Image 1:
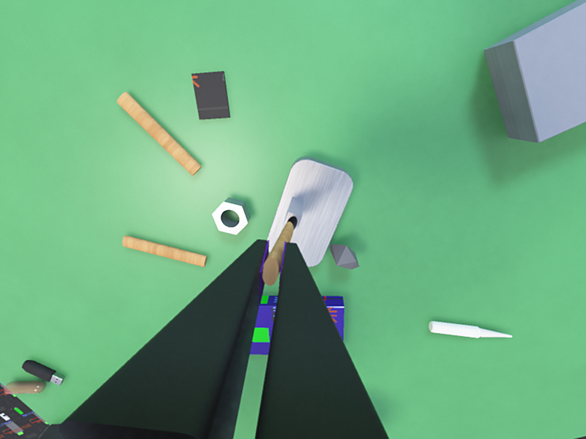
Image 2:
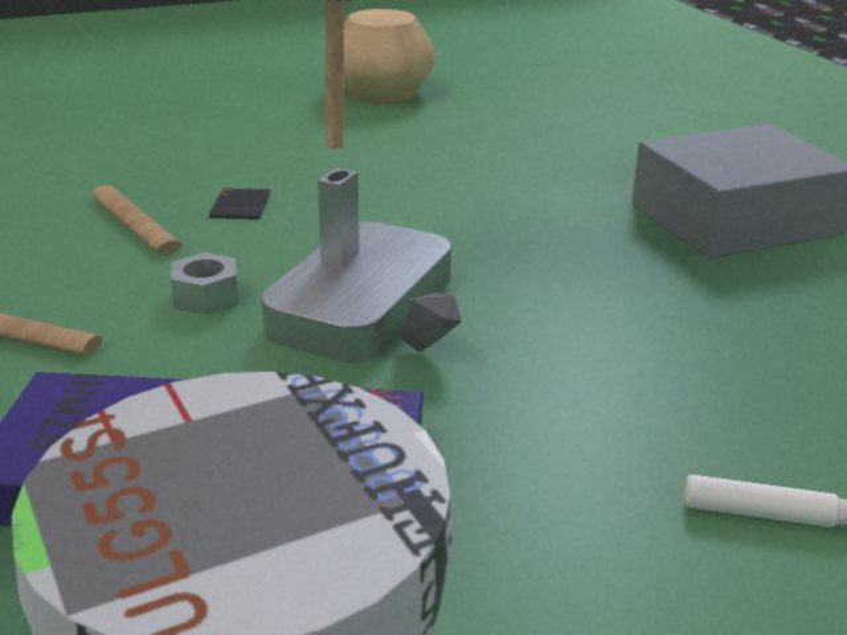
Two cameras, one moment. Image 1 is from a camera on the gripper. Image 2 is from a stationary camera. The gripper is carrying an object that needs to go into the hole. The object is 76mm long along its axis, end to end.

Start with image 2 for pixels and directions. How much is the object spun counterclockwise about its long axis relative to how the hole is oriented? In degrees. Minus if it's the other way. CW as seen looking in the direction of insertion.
14
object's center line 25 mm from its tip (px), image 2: [334, 81]
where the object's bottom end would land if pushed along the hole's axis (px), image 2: [335, 175]
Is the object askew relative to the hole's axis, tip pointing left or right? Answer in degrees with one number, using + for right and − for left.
-2
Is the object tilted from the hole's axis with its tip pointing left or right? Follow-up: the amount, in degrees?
2° left
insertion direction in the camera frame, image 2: [-0.02, 0.87, 0.50]
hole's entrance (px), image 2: [338, 176]
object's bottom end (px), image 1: [288, 230]
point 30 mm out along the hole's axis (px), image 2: [336, 101]
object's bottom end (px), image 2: [334, 147]
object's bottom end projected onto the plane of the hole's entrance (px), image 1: [290, 223]
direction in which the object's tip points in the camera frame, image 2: [-0.03, 0.95, 0.31]
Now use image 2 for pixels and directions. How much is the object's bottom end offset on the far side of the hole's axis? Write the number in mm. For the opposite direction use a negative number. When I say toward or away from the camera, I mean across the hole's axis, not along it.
0.5
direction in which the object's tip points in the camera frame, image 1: [0.08, -0.17, 0.98]
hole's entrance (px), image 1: [291, 224]
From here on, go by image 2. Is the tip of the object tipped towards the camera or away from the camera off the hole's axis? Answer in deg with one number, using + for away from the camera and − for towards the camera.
-11
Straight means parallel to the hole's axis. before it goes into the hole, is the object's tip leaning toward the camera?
yes
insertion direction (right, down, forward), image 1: [0.07, -0.37, 0.93]
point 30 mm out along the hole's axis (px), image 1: [287, 243]
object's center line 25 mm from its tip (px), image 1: [284, 240]
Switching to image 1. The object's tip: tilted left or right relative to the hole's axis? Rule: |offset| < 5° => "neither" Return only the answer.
neither
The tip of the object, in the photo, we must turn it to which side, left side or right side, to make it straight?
left
